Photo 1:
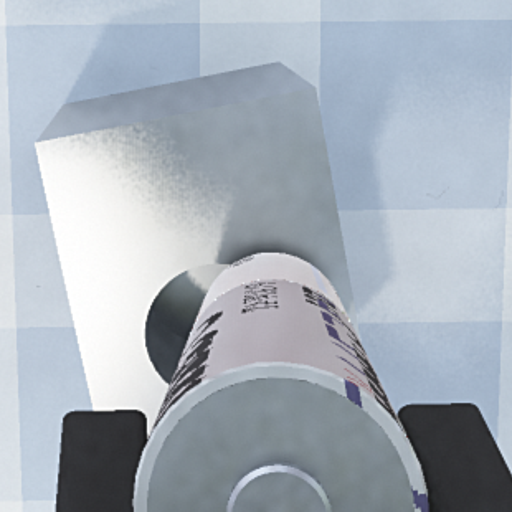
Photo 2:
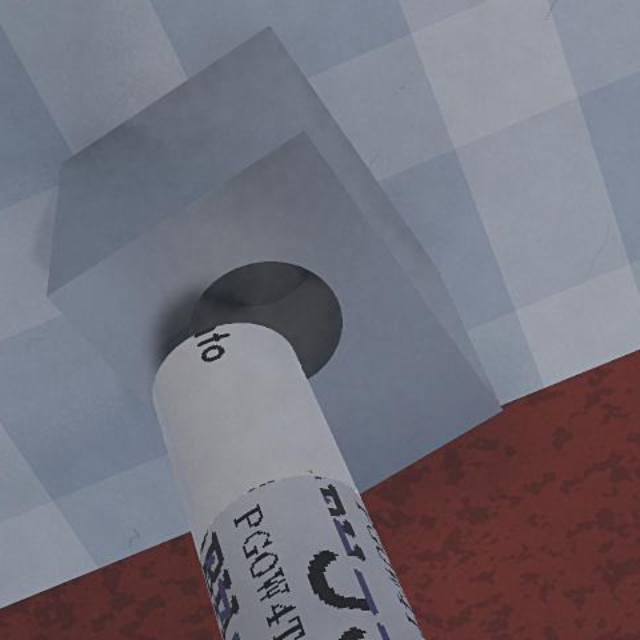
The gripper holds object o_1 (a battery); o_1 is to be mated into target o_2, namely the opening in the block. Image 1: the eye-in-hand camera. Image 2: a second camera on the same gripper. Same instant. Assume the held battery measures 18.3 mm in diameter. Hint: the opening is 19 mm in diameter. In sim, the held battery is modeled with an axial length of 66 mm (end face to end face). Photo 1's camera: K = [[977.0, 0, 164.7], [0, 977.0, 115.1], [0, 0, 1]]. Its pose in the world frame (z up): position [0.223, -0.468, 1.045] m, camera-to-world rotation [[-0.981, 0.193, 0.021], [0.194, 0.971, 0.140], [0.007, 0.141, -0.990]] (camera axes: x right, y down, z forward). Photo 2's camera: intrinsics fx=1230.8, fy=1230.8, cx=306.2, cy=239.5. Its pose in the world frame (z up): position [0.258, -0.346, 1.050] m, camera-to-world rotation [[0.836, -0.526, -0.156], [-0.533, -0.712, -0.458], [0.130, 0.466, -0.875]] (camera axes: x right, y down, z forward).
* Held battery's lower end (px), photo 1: x=272, y=323
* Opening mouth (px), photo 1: x=216, y=333
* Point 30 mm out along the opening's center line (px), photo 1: x=234, y=440
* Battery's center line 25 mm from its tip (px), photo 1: x=273, y=367
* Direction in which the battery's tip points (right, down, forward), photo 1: [0.10, 0.03, 0.99]
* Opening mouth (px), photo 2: x=266, y=328
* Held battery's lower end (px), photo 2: x=225, y=380
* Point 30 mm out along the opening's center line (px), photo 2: x=296, y=484
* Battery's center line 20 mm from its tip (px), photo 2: x=269, y=497
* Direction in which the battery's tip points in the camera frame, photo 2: [-0.29, -0.55, 0.78]
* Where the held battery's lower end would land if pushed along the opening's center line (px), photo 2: x=223, y=365
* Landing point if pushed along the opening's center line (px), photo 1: x=269, y=314
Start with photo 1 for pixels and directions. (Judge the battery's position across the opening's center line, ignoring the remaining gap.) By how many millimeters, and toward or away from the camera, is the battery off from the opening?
1 mm toward the camera.
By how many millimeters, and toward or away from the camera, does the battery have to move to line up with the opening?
1 mm away from the camera.
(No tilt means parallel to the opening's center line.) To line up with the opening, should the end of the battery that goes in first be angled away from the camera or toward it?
toward
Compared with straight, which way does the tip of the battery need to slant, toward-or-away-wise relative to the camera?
Toward the camera
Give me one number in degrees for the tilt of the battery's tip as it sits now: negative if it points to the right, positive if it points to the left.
-3.7°
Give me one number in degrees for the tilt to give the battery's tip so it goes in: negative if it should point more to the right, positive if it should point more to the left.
+3.7°
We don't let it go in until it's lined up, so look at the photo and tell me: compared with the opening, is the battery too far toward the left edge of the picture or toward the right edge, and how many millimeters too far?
Toward the right edge, 7 mm
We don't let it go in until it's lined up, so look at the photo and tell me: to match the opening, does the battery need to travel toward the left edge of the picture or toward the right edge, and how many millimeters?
Toward the left edge, 7 mm
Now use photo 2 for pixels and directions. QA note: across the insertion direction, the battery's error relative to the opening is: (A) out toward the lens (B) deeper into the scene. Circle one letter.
B
